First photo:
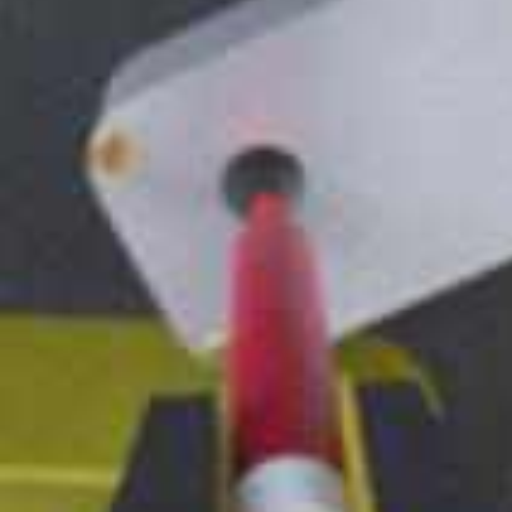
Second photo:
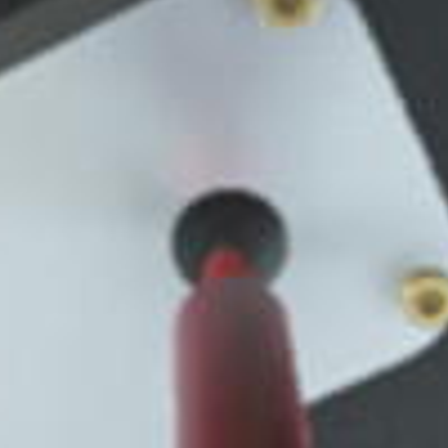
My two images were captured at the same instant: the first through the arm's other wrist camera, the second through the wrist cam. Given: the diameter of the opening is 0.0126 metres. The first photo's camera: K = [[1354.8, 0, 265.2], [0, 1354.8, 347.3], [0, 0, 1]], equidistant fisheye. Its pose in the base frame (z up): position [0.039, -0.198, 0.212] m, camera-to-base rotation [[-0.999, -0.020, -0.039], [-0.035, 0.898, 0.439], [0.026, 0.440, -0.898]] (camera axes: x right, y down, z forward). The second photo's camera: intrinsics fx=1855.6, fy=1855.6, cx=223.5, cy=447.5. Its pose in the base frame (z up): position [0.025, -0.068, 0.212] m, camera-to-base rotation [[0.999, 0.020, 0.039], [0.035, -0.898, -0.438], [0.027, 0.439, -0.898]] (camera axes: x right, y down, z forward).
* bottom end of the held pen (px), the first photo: (268, 193)
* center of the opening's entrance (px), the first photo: (263, 186)
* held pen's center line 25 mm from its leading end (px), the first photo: (273, 260)
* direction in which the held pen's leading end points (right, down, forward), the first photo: [-0.02, -0.44, 0.90]
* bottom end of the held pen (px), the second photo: (224, 244)
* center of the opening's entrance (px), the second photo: (229, 244)
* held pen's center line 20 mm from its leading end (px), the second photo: (230, 315)
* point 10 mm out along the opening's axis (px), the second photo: (232, 278)
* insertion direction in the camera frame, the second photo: [-0.03, -0.44, 0.90]
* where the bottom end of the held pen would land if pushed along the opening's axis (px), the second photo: (224, 239)
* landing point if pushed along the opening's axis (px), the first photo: (267, 190)
